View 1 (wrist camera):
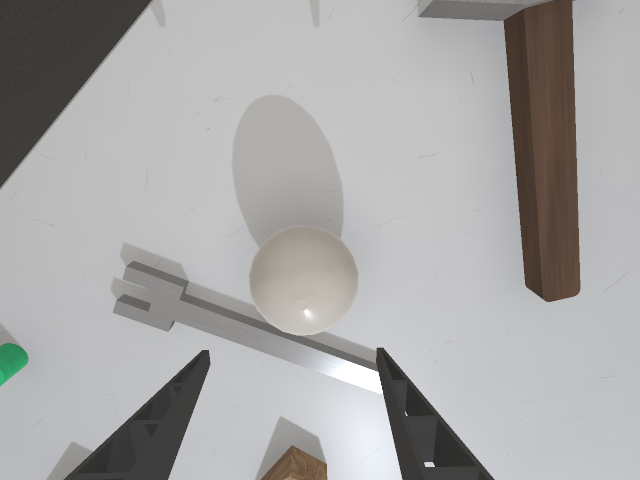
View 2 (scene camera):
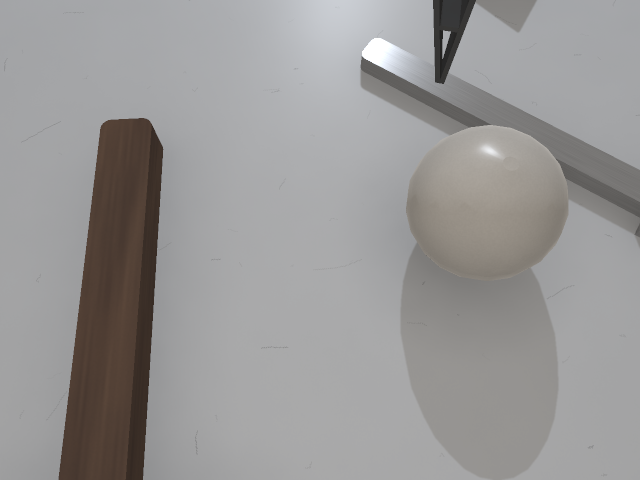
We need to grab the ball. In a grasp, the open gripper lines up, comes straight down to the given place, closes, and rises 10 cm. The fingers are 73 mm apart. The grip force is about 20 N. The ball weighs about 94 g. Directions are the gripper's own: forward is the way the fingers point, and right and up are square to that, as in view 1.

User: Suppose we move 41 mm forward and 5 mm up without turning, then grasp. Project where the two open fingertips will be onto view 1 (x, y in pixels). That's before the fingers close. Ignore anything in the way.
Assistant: (229, 302) and (363, 300)

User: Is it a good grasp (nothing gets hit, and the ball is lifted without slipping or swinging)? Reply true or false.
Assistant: false
